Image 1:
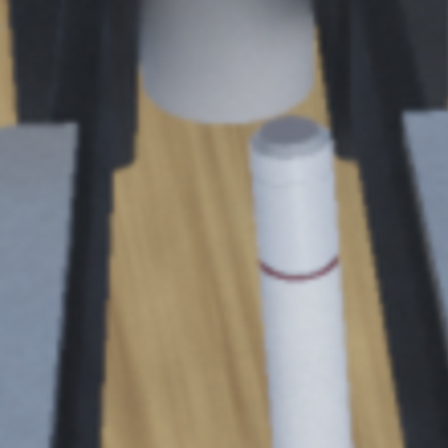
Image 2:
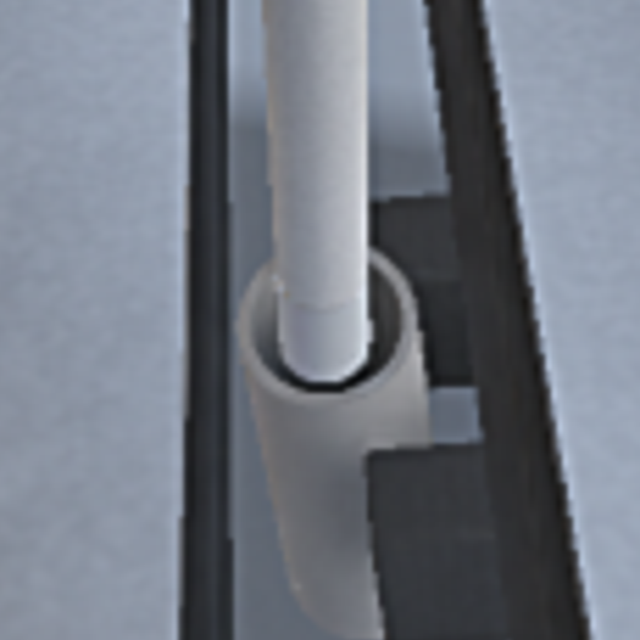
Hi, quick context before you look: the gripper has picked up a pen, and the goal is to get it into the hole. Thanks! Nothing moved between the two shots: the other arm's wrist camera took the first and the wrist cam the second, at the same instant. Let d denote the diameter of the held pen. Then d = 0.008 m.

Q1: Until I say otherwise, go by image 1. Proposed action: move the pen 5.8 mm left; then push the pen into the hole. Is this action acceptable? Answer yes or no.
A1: No. Swing the pen's back end 2.8° left and 4.3° away from the camera, pivoting on its leading end. Then make that move, and guide it straight in.
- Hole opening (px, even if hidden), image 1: (227, 77)
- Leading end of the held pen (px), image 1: (289, 130)
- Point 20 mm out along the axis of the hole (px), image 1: (233, 253)
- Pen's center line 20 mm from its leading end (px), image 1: (302, 311)
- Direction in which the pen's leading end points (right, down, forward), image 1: [-0.08, -0.96, -0.27]
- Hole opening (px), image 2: (326, 321)
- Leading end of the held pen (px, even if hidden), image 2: (324, 345)
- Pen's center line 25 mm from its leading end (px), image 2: (319, 196)
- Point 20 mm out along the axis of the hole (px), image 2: (305, 198)
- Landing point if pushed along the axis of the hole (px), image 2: (330, 380)
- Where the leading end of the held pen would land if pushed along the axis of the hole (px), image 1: (288, 75)
